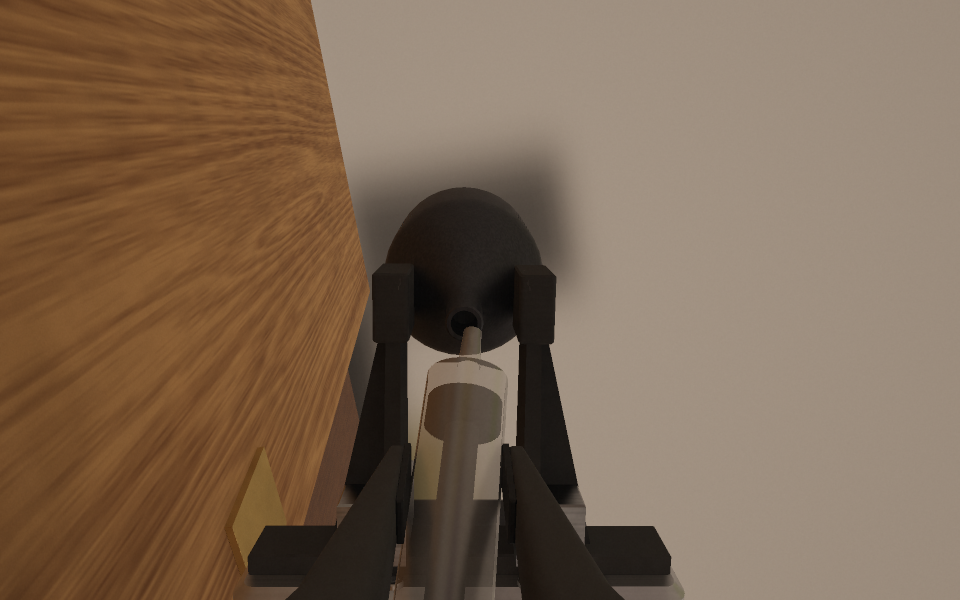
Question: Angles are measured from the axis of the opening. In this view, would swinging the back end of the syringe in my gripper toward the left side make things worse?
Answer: Yes
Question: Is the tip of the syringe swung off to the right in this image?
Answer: Yes.
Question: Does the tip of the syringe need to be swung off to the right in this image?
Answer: No.
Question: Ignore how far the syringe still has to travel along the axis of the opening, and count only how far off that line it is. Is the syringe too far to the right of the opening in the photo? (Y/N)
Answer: Y
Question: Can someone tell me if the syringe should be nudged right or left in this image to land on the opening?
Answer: It should be nudged left.
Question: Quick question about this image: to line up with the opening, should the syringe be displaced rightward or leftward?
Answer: It should be displaced leftward.
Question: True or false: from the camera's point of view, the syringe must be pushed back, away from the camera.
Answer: False
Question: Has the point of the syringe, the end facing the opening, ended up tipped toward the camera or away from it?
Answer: Toward the camera
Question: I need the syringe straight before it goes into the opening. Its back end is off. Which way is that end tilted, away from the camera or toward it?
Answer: Away from the camera.
